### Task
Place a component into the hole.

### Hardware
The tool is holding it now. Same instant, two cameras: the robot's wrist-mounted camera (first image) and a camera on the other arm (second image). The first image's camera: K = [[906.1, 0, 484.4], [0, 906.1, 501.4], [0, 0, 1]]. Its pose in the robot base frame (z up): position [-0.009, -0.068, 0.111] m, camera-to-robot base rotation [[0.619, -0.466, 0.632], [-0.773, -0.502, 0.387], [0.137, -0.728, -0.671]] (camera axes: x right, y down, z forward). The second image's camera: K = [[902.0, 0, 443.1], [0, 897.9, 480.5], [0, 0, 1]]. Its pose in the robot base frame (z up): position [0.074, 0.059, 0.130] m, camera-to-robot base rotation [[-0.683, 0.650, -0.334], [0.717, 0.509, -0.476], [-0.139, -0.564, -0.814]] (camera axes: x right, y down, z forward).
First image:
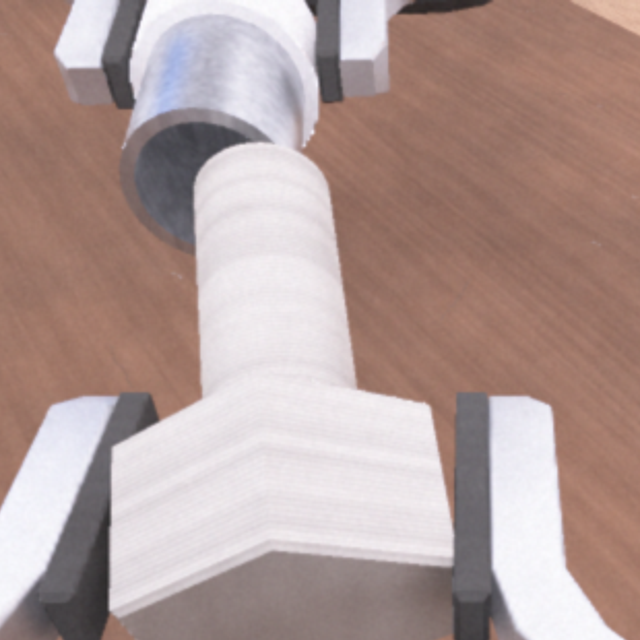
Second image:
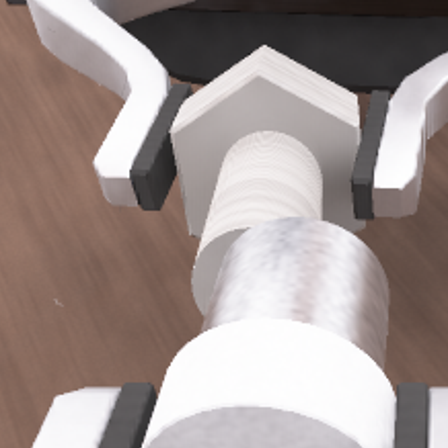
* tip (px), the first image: (262, 197)
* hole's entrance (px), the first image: (211, 189)
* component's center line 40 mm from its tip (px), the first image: (298, 585)
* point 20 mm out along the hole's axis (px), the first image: (186, 335)
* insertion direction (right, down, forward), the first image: [-0.08, -0.79, 0.60]
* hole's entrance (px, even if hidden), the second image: (305, 293)
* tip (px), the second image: (256, 288)
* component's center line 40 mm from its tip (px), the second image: (275, 155)
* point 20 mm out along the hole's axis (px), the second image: (324, 190)
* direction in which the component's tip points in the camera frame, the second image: [0.10, 0.61, -0.79]
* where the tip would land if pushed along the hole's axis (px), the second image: (254, 295)
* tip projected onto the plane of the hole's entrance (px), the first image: (263, 190)

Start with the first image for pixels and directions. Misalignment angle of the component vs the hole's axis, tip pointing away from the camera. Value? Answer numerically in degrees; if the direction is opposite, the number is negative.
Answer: -6

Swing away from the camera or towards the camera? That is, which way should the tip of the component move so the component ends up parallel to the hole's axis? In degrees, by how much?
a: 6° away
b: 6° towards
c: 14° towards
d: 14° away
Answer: a

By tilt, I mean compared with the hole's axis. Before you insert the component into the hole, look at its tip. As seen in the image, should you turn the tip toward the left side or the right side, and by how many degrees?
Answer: The right side, 8 degrees

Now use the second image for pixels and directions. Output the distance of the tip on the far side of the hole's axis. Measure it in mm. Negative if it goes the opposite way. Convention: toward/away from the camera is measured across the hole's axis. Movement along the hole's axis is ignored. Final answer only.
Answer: +2

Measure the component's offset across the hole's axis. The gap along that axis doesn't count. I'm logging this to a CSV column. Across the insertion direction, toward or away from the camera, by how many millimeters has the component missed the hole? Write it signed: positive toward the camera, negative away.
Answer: -2
